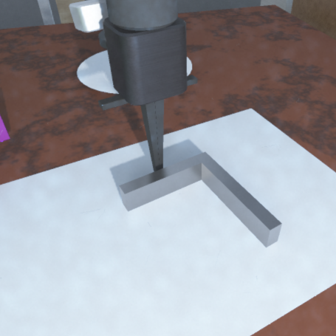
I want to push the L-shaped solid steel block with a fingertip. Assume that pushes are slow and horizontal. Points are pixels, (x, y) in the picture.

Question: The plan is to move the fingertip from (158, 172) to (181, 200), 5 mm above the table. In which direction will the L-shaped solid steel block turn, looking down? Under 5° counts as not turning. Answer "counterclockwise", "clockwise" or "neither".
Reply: counterclockwise

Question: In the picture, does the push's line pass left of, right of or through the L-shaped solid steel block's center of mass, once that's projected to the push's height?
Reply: Left of it

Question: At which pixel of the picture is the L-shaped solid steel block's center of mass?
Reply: (202, 189)

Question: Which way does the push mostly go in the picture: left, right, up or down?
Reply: down
